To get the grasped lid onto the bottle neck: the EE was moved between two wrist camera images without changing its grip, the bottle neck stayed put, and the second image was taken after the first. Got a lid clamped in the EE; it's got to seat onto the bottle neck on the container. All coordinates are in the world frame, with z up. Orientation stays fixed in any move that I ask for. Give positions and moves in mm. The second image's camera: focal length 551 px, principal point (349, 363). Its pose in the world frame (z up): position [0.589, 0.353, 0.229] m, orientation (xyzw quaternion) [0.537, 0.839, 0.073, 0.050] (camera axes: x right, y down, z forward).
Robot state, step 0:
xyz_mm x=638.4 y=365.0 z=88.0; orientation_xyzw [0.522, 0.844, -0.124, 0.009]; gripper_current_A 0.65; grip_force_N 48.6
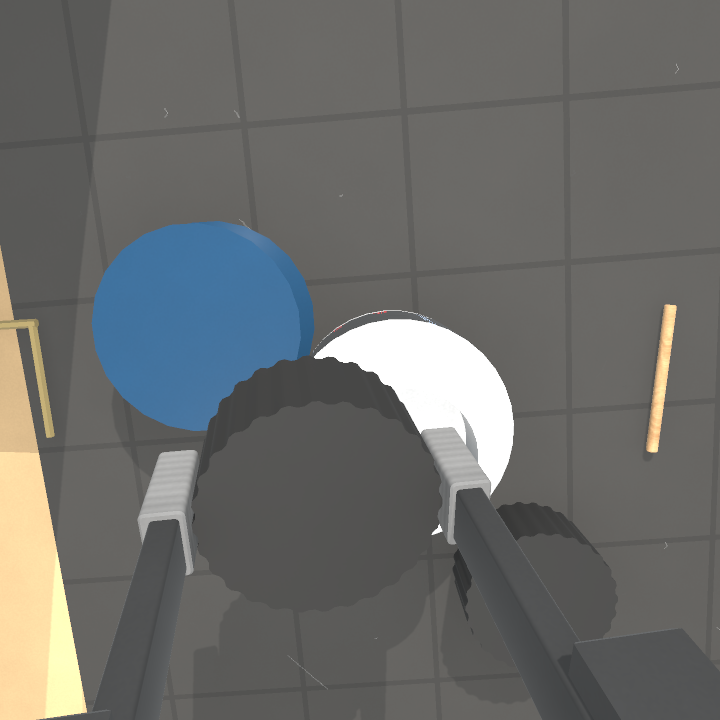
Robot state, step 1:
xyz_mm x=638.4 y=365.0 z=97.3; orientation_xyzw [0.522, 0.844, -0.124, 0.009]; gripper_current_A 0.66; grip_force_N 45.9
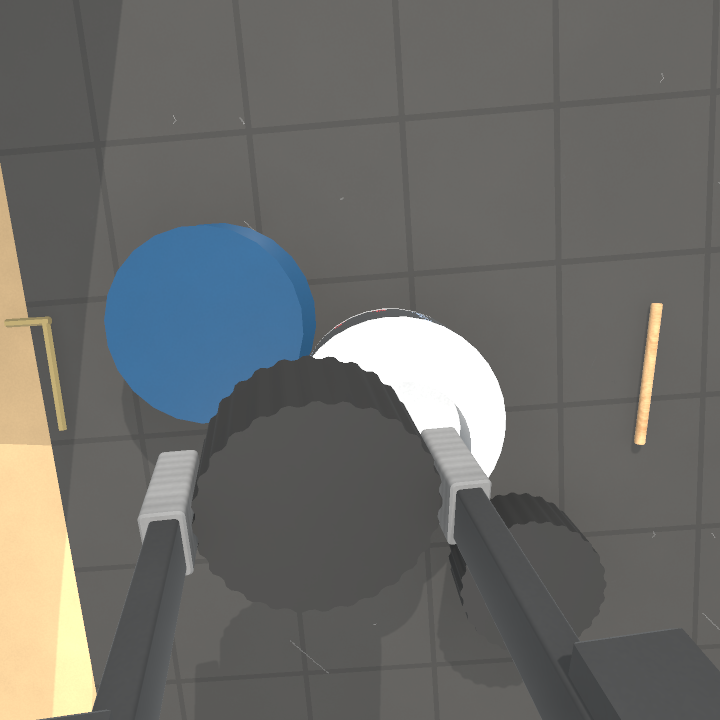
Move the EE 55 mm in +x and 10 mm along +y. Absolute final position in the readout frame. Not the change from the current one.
x=693.4 y=375.0 z=97.3
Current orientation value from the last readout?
[0.522, 0.844, -0.124, 0.009]
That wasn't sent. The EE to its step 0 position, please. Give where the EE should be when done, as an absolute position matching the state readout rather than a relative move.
x=638.4 y=365.0 z=88.0
